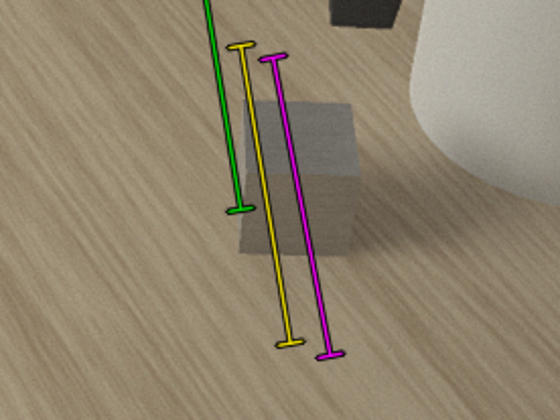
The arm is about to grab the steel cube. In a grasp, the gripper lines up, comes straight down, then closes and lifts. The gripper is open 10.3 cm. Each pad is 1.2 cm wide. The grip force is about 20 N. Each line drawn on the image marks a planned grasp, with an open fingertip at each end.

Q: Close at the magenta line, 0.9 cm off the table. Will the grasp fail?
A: No.
